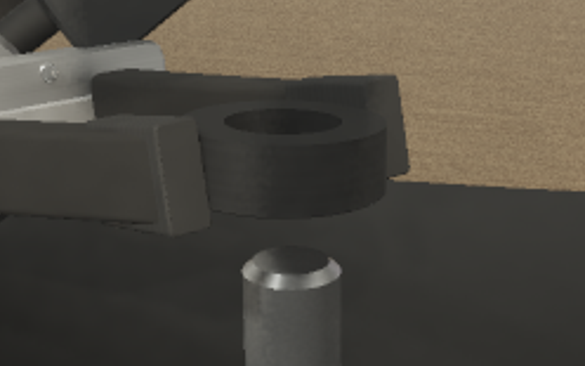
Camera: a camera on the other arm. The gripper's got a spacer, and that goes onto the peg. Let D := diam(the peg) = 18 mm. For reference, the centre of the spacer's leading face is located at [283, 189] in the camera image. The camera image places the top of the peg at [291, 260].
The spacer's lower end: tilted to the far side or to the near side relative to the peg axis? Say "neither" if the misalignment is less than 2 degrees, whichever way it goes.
near side
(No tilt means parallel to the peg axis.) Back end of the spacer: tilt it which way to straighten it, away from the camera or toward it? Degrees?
Toward the camera, 4°
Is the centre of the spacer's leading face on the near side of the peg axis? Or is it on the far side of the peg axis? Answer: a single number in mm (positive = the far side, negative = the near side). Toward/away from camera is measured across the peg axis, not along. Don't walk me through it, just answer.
0
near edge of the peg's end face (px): [291, 275]
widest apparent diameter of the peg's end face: 77 px
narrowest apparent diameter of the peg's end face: 29 px
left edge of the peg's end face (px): [252, 260]
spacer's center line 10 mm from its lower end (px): [282, 134]
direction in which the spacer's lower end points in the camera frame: [-0.03, 1.00, 0.09]
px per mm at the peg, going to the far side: 2.1
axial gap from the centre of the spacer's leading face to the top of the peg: 13 mm
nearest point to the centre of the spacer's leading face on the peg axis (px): [290, 190]
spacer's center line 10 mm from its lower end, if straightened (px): [282, 135]
